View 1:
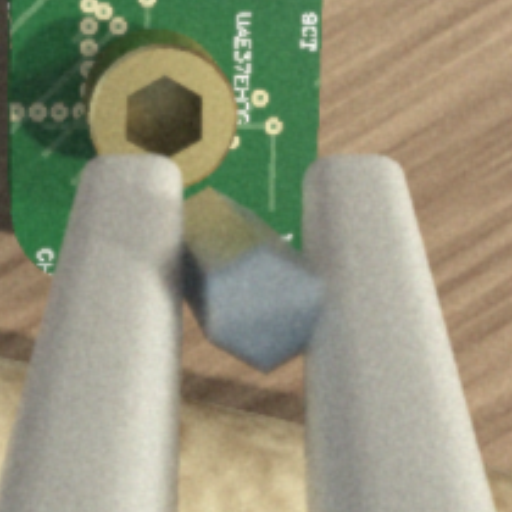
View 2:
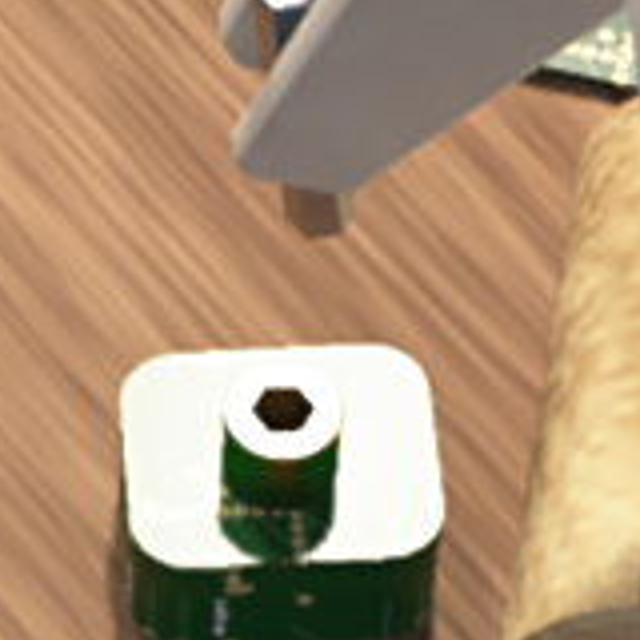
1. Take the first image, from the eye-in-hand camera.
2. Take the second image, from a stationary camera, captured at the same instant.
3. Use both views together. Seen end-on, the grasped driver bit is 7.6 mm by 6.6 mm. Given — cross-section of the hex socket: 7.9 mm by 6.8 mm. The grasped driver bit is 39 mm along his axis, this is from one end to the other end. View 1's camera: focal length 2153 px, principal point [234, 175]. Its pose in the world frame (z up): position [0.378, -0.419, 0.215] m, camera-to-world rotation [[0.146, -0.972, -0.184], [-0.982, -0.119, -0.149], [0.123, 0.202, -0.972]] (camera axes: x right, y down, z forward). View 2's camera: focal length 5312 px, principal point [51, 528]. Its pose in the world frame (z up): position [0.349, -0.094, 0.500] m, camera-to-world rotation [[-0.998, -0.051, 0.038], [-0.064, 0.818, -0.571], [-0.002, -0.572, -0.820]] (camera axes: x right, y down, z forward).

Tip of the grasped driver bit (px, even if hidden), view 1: [208, 237]
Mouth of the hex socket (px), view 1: [164, 118]
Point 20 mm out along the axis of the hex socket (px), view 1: [187, 162]
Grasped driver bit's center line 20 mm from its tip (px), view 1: [234, 269]
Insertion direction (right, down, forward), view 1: [-0.12, -0.20, 0.97]
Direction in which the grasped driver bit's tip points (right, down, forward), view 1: [-0.10, -0.07, 0.99]
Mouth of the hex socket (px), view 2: [283, 409]
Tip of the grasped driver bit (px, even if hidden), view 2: [321, 214]
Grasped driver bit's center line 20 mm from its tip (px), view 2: [304, 99]
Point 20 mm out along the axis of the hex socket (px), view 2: [289, 298]
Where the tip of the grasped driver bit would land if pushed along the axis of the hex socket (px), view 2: [309, 406]
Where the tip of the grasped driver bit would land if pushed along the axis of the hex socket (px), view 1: [166, 150]
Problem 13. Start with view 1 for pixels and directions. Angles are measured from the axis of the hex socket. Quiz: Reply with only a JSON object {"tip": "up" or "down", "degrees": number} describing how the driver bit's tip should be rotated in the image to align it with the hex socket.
{"tip": "up", "degrees": 7}
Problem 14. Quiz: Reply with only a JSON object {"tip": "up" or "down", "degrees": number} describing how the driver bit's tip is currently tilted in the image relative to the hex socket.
{"tip": "down", "degrees": 7}
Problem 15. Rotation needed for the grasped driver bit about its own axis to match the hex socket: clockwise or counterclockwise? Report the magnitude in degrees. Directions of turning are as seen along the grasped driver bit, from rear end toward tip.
0°
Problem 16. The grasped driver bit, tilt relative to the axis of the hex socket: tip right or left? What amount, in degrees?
1° right
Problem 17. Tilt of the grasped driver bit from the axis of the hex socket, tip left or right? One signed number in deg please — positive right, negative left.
1
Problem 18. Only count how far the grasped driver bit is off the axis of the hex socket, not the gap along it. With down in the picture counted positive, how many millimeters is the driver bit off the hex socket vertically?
2.9 mm
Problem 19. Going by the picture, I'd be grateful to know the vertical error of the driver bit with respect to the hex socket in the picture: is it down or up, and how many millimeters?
Down, 2.9 mm
